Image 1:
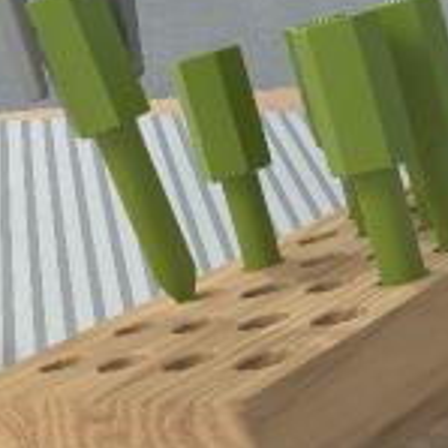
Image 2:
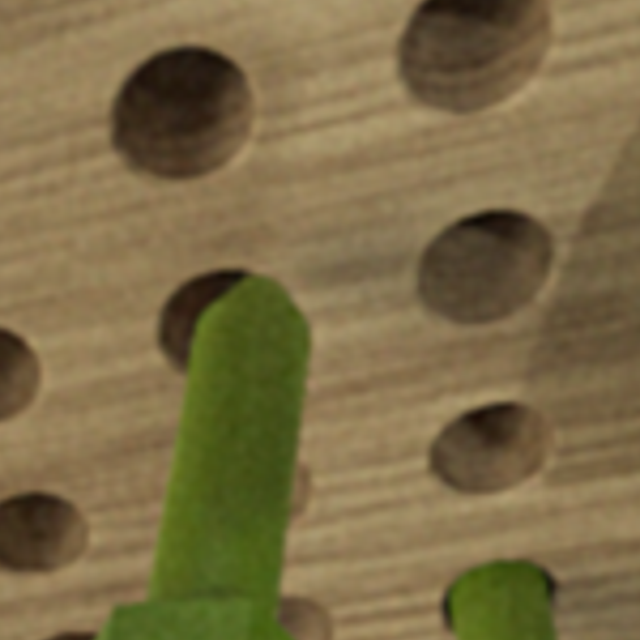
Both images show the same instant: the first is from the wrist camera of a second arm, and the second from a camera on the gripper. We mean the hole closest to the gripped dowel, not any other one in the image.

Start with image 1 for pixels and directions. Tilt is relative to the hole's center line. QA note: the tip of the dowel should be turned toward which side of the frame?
Left
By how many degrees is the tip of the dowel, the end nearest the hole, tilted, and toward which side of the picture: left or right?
6° to the right
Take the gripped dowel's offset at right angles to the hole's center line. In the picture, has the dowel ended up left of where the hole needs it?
Yes
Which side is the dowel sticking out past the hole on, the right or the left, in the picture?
left
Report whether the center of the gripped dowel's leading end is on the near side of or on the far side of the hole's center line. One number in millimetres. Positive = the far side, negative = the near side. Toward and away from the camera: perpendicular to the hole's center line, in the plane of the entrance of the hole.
6.9
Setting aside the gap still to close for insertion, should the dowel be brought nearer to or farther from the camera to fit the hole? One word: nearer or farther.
nearer
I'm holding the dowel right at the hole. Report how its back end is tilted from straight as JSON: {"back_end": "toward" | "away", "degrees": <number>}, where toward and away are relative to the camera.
{"back_end": "toward", "degrees": 6}
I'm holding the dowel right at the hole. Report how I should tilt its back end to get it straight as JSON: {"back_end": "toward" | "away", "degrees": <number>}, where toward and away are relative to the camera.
{"back_end": "away", "degrees": 6}
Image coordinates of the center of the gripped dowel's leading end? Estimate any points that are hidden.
(186, 298)
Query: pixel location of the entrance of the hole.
(198, 323)
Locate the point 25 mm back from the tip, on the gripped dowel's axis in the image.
(144, 199)
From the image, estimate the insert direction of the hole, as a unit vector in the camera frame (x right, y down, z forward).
[0.28, 0.95, 0.10]
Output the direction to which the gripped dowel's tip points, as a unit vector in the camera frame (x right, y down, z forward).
[0.38, 0.90, 0.21]
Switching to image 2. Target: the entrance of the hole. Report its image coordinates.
(224, 328)
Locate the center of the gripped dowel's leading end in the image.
(260, 297)
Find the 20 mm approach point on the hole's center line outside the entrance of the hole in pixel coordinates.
(233, 472)
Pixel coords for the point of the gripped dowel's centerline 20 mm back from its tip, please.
(235, 454)
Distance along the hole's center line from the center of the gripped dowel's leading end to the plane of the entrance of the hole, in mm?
4.8 mm
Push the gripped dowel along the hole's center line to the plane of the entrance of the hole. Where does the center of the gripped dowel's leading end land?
(257, 264)
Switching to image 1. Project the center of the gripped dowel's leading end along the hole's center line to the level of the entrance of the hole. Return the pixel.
(192, 318)
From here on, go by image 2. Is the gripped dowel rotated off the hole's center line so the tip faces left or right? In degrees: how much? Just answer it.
9° right
